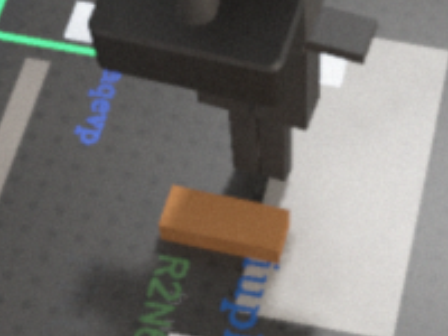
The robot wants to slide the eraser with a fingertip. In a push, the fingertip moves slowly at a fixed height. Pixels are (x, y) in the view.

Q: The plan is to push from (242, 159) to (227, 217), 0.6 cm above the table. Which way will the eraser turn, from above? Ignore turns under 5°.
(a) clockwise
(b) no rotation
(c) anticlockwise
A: b
